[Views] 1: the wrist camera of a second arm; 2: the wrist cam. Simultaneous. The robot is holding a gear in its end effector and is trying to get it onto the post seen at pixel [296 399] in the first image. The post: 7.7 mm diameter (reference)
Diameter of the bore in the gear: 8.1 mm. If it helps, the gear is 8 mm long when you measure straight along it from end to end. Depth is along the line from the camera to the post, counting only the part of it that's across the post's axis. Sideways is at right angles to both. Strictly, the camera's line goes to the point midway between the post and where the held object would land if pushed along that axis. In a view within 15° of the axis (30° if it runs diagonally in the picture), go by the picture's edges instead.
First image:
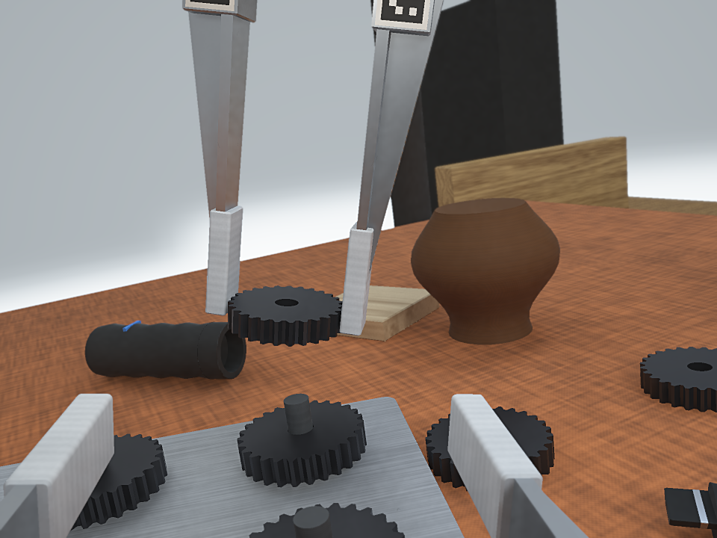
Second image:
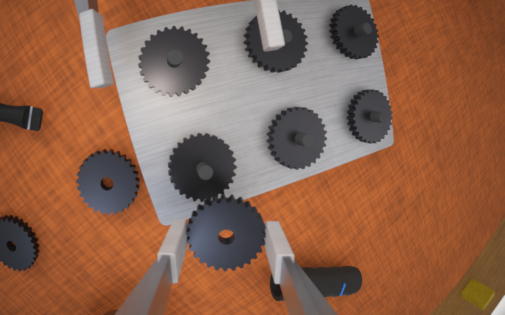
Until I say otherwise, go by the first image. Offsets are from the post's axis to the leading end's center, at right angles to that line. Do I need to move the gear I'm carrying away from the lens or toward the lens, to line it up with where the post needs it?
I need to move it toward the lens.

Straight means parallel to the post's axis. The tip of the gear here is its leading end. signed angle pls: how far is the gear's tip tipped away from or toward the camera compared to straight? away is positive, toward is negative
+4°

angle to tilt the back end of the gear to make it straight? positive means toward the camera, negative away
-4°

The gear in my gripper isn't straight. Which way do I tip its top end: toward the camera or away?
Away from the camera.

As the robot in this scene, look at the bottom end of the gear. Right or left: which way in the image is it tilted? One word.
left

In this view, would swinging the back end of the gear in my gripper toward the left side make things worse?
No
